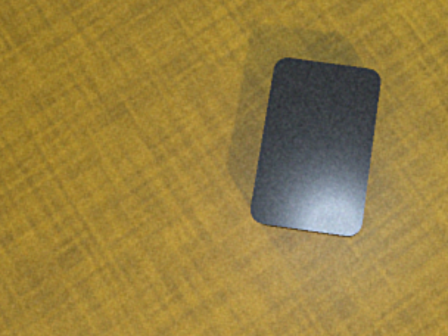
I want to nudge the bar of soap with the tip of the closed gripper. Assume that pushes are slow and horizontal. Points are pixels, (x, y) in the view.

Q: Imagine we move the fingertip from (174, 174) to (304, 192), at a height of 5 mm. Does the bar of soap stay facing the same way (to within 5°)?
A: No

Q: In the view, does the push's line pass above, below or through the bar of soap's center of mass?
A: Below it
